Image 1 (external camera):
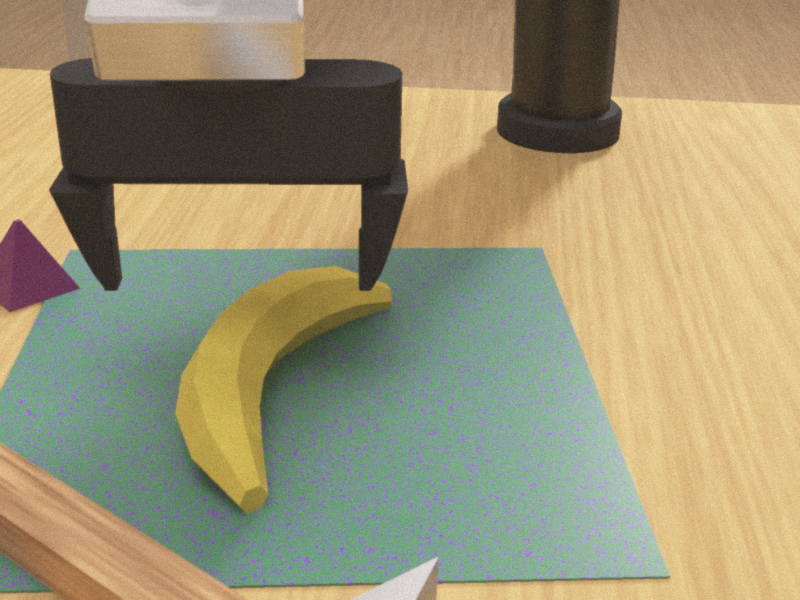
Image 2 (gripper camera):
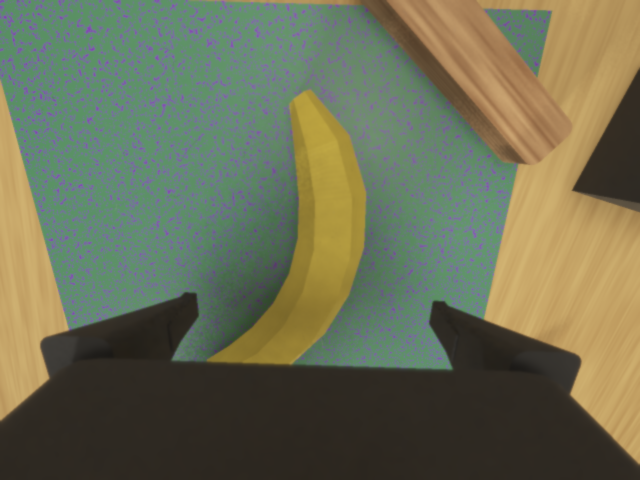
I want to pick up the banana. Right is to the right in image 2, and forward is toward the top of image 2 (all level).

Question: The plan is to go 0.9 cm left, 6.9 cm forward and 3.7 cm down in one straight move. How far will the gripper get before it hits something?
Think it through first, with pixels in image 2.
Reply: Path of the gripper's tip: [314, 308] to [297, 144]
Height above the table: 5.0 cm to 1.3 cm
Nothing is in the way.
Answer: All the way
